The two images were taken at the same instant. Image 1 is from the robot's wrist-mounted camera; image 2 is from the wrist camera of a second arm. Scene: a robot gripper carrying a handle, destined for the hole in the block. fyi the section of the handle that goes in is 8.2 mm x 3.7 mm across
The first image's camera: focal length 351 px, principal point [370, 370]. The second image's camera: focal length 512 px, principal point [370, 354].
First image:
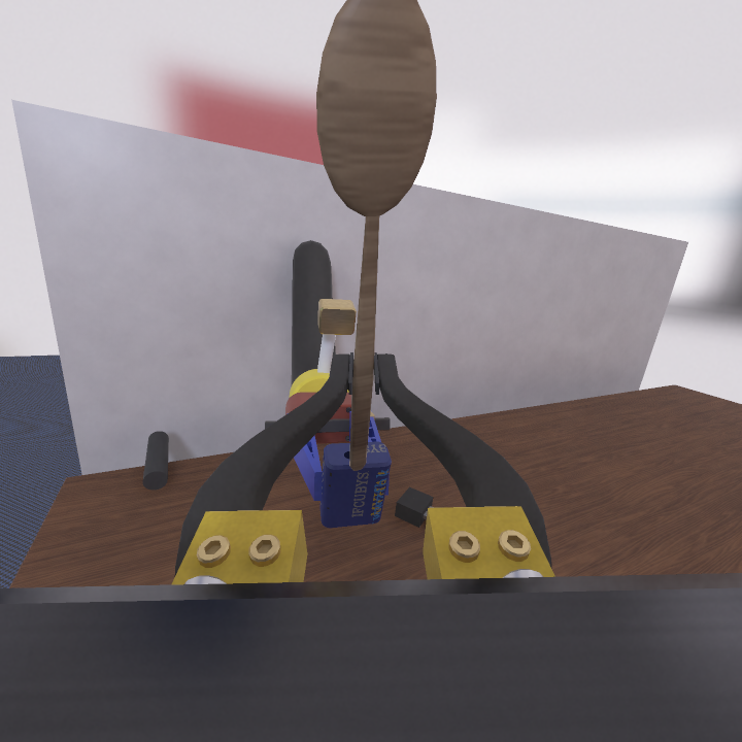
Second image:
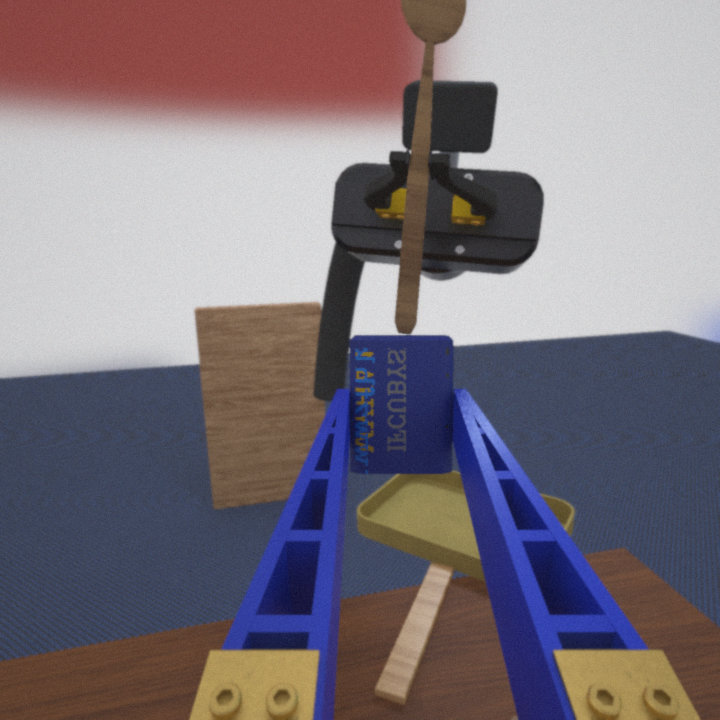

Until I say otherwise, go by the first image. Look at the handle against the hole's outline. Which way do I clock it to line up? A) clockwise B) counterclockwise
A
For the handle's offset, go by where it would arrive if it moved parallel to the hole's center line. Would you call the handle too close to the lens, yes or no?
Yes
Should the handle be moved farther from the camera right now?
Yes
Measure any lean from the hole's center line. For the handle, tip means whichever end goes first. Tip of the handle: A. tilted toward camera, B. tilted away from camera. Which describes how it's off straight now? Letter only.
B
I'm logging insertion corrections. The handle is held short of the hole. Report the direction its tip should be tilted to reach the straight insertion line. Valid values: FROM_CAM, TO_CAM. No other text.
TO_CAM
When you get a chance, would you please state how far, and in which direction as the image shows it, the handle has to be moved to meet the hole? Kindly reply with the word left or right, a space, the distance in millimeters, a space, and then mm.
left 2.7 mm
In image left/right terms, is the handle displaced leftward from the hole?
No
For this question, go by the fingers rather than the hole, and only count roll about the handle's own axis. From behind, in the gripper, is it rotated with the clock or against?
against
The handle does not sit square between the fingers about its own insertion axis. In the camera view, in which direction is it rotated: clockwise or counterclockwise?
Counterclockwise
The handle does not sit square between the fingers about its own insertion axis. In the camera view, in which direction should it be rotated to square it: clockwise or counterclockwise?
Clockwise
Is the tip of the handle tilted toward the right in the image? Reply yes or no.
yes
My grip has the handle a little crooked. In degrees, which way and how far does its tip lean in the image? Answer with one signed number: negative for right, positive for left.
-2°
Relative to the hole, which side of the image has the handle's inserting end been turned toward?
Right
